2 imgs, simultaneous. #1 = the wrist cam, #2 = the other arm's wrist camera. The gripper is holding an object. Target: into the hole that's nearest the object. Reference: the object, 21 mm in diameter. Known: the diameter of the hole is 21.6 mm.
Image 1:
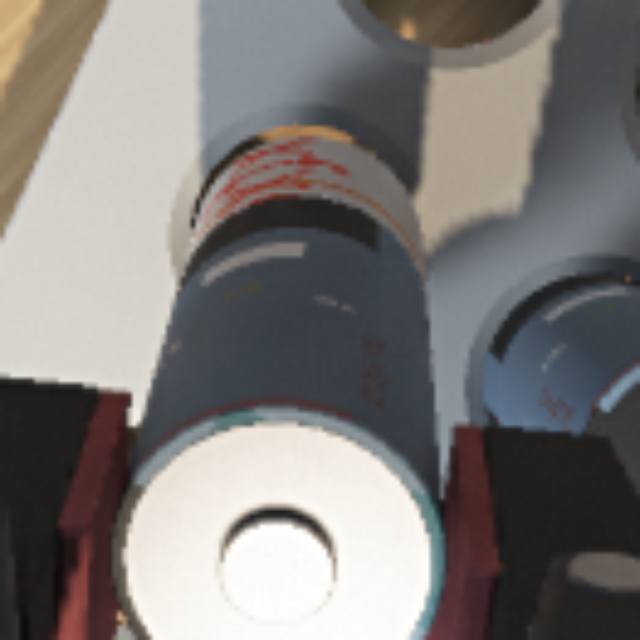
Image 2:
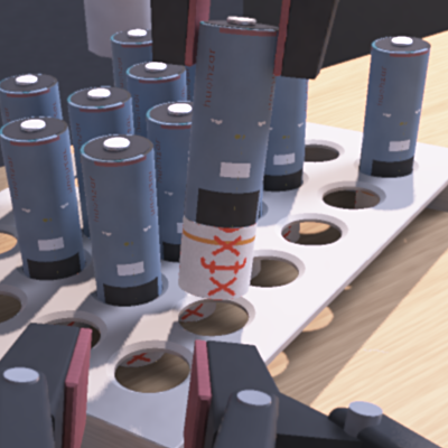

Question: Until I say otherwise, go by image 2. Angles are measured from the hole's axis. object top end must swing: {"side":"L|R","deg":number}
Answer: {"side":"L","deg":7}

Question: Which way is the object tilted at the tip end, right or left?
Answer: Left

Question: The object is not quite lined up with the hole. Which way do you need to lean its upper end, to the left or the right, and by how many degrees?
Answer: To the left, 7°

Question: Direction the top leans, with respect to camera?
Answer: Away from the camera.
